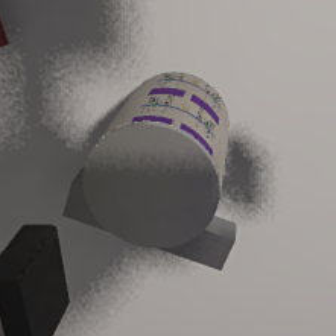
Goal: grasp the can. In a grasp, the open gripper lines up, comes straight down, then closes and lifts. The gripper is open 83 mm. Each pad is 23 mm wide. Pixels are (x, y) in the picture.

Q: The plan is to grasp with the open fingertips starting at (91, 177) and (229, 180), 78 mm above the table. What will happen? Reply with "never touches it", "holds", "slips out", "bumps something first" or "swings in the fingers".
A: holds
